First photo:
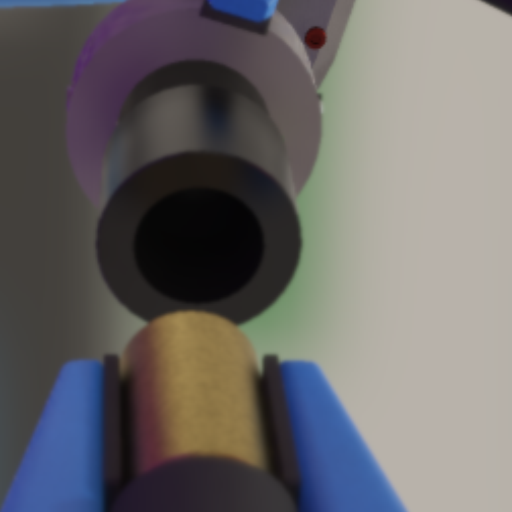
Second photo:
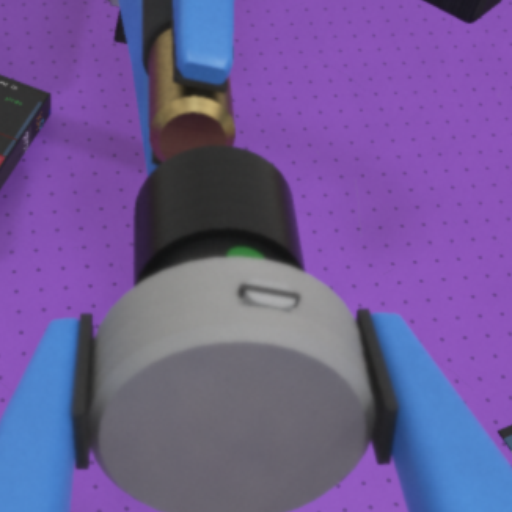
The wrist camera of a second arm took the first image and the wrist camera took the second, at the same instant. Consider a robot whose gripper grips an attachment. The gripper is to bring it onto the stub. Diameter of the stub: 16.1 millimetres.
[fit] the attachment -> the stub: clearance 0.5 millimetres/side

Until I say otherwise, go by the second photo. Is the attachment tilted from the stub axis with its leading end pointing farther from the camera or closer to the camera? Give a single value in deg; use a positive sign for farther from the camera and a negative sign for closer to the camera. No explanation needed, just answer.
2
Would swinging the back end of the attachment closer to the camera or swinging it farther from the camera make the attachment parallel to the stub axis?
Farther
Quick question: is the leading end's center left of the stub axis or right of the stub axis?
Right
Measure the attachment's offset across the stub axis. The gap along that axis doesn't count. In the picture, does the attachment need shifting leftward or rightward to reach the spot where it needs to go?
It needs shifting leftward.
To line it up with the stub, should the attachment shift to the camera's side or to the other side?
the other side
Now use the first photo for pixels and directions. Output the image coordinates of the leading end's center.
(198, 247)
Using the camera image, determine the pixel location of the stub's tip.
(187, 363)
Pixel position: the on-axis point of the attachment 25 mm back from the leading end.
(195, 166)
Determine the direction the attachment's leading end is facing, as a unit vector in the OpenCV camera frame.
[-0.03, 0.57, -0.82]
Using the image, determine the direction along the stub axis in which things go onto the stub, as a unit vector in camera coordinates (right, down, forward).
[0.00, 0.58, -0.81]
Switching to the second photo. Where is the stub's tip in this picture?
(192, 141)
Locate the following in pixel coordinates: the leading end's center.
(213, 213)
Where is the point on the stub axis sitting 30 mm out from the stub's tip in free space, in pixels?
(198, 244)
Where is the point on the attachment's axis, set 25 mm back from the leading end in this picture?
(221, 311)
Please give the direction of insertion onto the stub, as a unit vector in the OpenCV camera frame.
[-0.01, -0.73, 0.68]
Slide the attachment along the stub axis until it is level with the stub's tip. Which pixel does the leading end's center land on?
(207, 132)
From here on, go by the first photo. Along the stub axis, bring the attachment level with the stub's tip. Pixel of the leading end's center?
(210, 346)
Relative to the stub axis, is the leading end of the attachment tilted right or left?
Left
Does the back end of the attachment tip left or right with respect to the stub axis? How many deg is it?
2° right
